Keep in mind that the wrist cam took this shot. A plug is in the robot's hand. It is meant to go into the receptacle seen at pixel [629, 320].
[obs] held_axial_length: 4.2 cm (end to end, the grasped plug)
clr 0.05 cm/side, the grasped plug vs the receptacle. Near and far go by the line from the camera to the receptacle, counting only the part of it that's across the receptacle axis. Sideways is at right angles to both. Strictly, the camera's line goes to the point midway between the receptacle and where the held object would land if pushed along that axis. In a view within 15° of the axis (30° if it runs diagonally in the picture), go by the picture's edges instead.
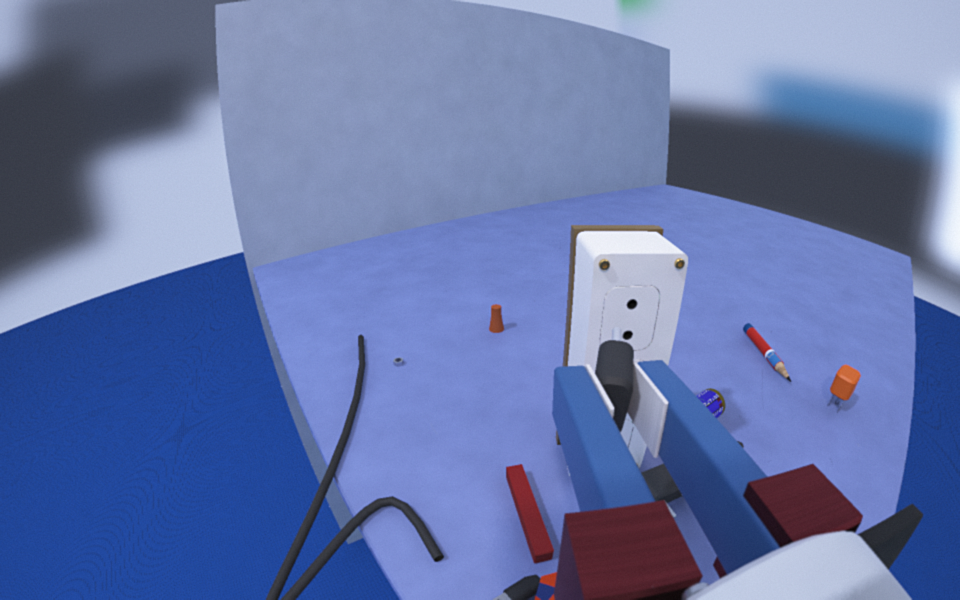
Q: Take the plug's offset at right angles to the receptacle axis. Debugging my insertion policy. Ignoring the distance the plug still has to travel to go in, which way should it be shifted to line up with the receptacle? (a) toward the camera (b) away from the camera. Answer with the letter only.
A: b
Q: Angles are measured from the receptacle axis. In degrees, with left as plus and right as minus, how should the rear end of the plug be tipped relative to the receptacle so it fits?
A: -19°
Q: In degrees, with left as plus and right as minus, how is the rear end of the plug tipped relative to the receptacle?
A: +19°
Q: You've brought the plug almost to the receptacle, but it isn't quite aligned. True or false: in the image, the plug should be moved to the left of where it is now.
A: False
